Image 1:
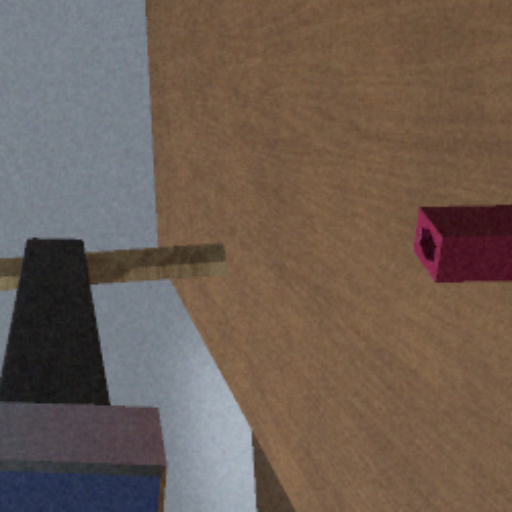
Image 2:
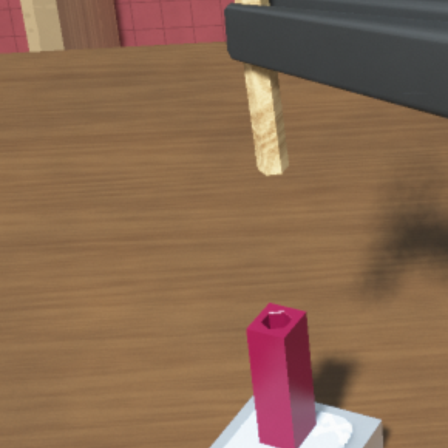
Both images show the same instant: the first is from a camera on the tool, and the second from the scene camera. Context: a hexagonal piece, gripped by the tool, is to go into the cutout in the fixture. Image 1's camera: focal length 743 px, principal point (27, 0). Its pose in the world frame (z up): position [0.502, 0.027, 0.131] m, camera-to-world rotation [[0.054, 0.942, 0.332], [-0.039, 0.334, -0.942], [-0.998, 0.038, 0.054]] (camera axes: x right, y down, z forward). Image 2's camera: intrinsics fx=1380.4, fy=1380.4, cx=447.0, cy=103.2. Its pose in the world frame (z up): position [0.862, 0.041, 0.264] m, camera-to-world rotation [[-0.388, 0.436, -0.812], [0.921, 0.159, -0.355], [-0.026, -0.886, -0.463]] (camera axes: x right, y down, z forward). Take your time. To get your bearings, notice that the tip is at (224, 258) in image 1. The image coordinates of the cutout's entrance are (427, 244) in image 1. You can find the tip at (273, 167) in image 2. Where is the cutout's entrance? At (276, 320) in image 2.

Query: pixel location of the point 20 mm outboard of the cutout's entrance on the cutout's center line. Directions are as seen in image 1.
(337, 245)
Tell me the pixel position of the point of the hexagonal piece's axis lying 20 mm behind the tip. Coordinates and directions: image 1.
(135, 265)
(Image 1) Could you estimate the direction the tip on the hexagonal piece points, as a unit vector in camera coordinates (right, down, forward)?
[0.99, -0.09, -0.07]
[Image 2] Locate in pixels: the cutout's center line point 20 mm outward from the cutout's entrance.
(269, 255)
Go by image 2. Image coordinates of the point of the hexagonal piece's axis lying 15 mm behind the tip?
(266, 113)
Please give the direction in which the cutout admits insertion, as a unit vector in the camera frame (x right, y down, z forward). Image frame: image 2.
[0.03, 0.89, 0.46]
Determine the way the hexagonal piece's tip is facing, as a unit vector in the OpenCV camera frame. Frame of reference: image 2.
[0.04, 0.86, 0.51]
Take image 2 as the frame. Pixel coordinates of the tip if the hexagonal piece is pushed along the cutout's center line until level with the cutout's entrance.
(288, 323)
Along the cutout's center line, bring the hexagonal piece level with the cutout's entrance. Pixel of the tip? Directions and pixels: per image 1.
(434, 254)
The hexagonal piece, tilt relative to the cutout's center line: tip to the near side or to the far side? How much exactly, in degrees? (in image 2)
Far side, 3°
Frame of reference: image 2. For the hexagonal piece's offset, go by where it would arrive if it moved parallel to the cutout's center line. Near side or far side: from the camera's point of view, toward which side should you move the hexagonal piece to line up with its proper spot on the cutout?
Far side
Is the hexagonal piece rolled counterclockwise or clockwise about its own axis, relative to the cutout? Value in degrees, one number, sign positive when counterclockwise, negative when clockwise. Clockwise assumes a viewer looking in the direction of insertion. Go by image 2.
1
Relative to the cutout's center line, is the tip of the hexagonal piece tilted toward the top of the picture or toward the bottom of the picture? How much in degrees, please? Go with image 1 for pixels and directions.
Up, 3°
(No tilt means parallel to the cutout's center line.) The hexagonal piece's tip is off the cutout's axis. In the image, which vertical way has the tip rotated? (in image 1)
Up
